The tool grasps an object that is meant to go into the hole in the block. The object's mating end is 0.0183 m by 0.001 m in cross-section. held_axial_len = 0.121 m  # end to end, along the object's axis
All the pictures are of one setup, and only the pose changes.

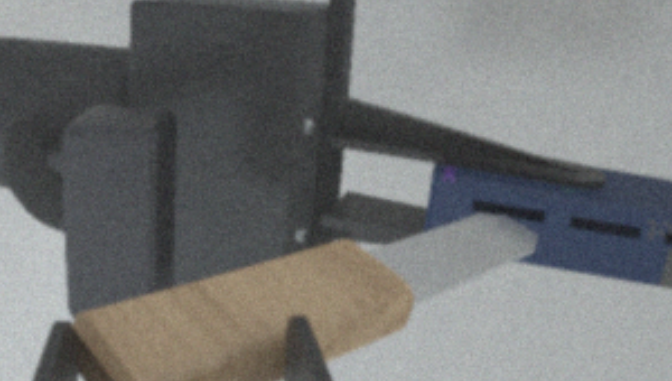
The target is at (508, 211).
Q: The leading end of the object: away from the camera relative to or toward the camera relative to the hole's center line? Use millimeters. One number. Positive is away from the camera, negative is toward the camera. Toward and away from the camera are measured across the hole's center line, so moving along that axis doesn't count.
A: 1.2
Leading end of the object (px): (521, 226)
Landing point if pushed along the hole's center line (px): (521, 215)
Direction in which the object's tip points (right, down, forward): [0.83, -0.16, 0.53]

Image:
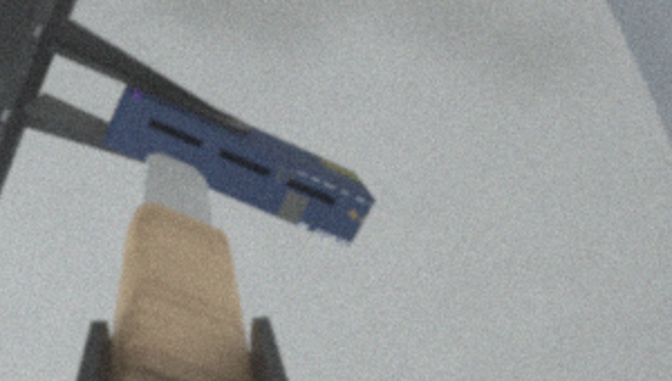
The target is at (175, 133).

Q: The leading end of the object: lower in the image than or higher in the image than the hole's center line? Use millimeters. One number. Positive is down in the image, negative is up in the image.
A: -3.3
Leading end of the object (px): (176, 160)
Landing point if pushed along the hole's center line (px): (175, 124)
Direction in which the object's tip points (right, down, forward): [-0.02, -0.33, 0.94]

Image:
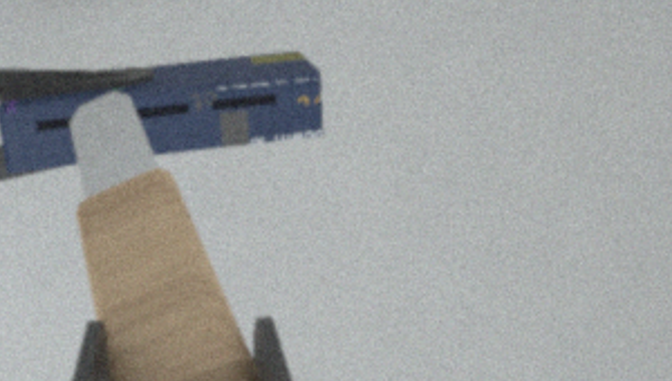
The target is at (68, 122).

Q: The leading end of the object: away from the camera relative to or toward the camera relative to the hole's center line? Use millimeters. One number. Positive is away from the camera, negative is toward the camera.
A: -13.7
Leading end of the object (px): (96, 99)
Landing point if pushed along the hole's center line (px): (99, 87)
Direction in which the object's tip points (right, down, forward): [-0.22, -0.49, 0.84]

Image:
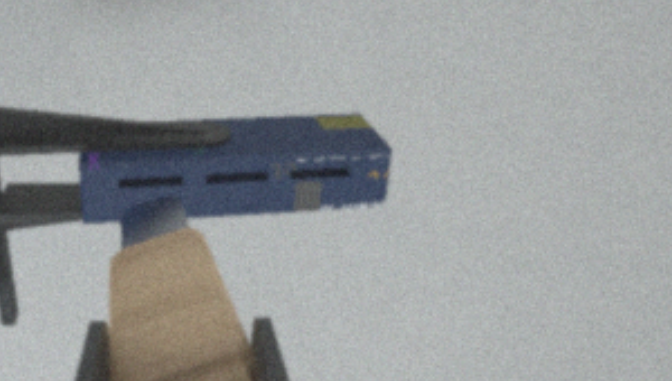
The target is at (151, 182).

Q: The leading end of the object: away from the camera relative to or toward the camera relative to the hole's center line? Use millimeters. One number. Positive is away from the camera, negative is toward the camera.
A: 1.1
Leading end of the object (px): (148, 202)
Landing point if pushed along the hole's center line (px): (146, 185)
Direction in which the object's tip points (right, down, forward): [-0.09, -0.22, 0.97]

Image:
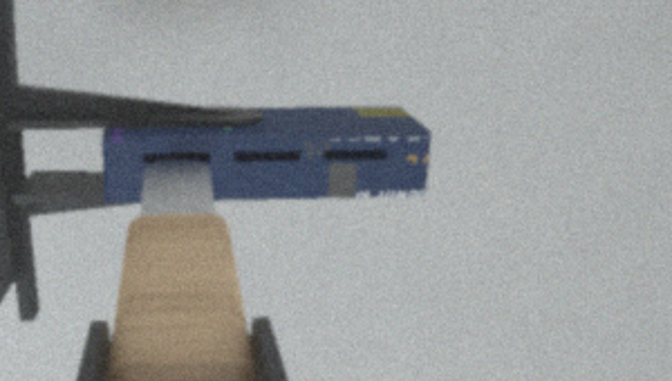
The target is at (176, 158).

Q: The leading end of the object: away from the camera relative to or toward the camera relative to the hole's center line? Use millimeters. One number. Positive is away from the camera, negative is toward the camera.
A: 0.0
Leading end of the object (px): (176, 160)
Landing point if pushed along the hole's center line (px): (176, 158)
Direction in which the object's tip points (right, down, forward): [-0.02, -0.33, 0.94]
